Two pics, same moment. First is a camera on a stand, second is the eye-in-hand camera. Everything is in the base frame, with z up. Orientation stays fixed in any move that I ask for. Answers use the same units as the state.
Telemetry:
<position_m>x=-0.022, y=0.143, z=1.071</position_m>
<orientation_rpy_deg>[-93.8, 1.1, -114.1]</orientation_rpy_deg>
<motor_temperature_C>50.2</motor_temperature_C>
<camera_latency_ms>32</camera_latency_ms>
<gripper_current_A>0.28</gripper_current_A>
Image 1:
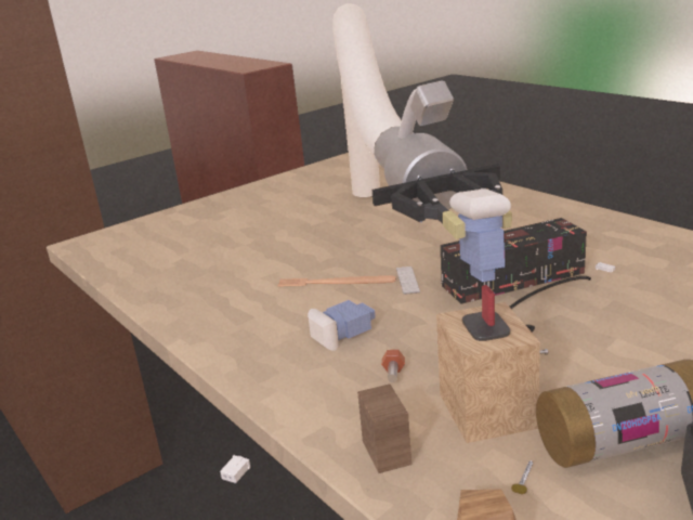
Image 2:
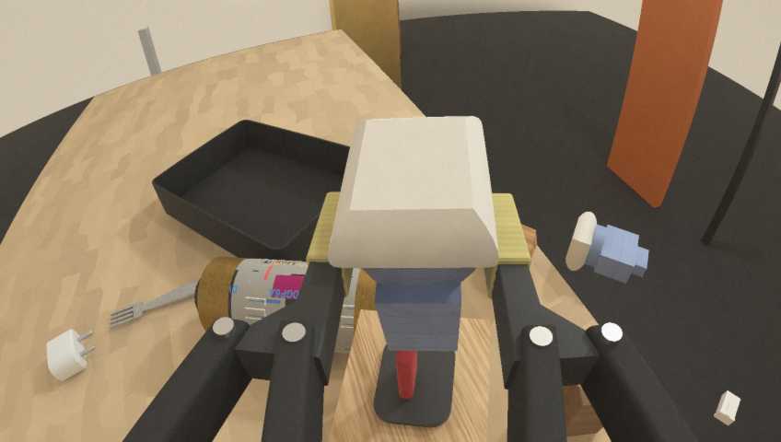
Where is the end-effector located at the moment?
x=-0.022, y=0.143, z=1.071

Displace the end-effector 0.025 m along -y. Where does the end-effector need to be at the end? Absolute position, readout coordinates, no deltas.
x=-0.022, y=0.118, z=1.071
